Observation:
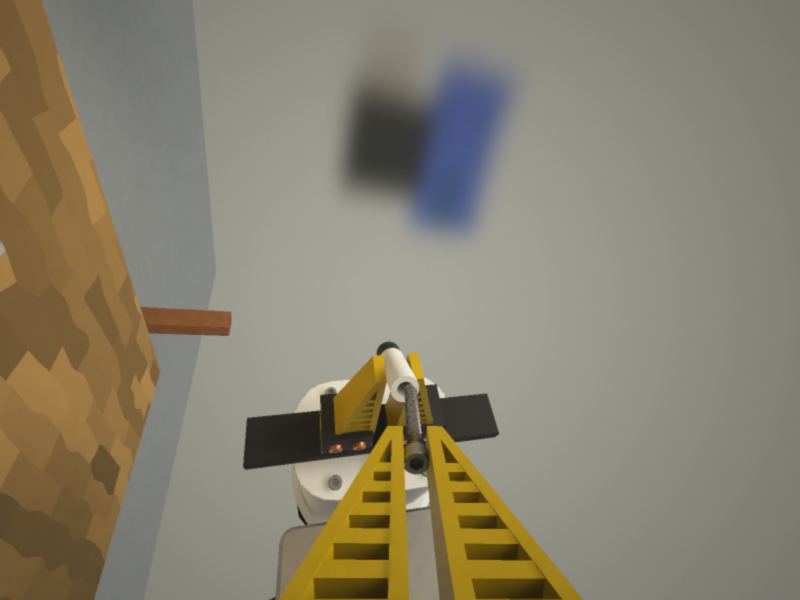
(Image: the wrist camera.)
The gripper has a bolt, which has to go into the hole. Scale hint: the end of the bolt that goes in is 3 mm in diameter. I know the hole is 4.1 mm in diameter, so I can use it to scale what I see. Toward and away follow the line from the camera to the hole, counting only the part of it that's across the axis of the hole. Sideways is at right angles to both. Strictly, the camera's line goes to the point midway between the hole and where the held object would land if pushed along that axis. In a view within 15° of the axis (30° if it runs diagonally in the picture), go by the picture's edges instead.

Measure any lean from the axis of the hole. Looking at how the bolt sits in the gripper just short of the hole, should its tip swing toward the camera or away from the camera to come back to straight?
Its tip should swing 6° toward the camera.
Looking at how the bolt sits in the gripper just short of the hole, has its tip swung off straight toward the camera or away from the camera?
Its tip has swung 6° away from the camera.
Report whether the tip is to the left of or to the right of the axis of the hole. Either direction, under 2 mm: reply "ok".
ok
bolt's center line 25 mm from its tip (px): (415, 458)
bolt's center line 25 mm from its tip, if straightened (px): (445, 460)
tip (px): (410, 389)
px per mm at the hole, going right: 4.1
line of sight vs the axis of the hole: 32°
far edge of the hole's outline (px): (408, 395)
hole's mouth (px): (405, 389)
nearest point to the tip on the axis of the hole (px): (408, 395)
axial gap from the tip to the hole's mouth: 3.2 mm
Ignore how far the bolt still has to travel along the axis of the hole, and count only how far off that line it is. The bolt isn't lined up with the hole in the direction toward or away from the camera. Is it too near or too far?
Too near
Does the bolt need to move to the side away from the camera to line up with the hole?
Yes
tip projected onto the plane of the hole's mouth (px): (407, 383)
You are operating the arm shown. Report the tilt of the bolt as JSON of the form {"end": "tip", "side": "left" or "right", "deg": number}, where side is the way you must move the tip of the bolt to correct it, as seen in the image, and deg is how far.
{"end": "tip", "side": "left", "deg": 10}
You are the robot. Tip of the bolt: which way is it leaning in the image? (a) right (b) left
a
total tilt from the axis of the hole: 12°
